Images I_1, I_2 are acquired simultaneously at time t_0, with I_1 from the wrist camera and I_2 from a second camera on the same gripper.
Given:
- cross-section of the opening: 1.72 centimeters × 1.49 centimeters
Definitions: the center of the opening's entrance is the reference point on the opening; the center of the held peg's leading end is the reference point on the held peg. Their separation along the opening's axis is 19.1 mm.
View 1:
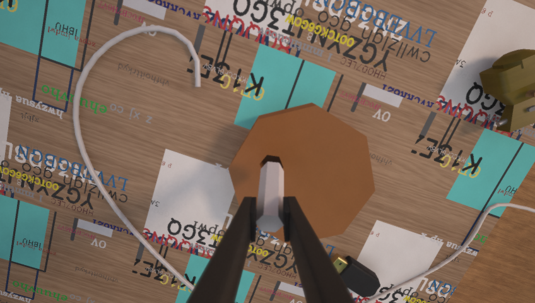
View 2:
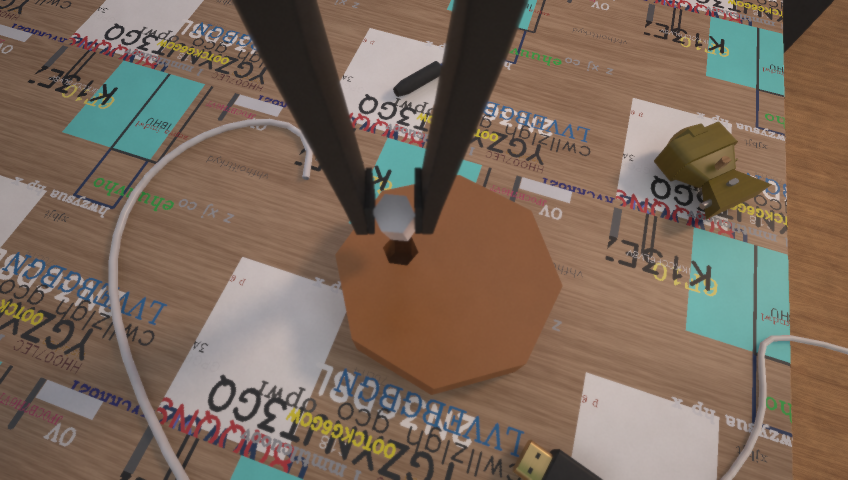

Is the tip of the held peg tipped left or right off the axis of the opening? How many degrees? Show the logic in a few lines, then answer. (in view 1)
Tip at (272, 170)
30 mm back along its center line: (270, 204)
If it were straight, that would be at (272, 187)
The difference has a component of 3.1 px left
At about 1.84 px/mm, that's 3.1 / 1.84 = 1.7 mm
Its rear end leans asin(1.7 / 30) = 3° that way, so its tip points right
Answer: Right, 3°
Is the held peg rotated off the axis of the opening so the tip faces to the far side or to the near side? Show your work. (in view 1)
If it were straight, the held peg would be seen about 18° from end-on
It's seen about 40° from end-on
Its rear end leans 40 - 18 = 22° to the far side, so its tip points to the near side
Answer: Near side
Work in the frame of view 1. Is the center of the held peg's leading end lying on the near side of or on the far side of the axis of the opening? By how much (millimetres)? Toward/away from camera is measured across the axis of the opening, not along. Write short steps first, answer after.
View 1: tip at (272, 170), opening at (271, 165)
View 2: tip at (400, 225), opening at (400, 249)
Let g be the gap along the axis, d the offset away from view 1's camera, and s the offset to the right in view 1
s ≈ 0.5 mm
In view 1 it looks 2.7 mm out along the axis: 0.3 g + 0.96 d = 2.7
In view 2 it looks 10.6 mm out along the axis: 0.41 g - 0.91 d = 10.6
Solving: g = 19.0 mm, d = -3.1 mm
Answer: Near side, 3.1 mm
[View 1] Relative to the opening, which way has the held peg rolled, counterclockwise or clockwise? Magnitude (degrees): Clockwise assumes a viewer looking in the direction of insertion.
Counterclockwise, 3°
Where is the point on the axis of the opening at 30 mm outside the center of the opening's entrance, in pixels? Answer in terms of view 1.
(271, 180)
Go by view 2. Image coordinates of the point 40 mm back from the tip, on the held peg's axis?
(394, 214)
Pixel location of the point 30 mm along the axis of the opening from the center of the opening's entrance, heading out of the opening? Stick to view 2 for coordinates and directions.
(399, 220)
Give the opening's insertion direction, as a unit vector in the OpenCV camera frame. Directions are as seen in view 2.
[-0.03, 0.42, 0.91]
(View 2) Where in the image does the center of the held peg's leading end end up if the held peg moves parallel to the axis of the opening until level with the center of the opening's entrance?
(401, 244)
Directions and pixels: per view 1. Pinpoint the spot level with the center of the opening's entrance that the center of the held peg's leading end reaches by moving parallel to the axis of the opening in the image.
(272, 161)
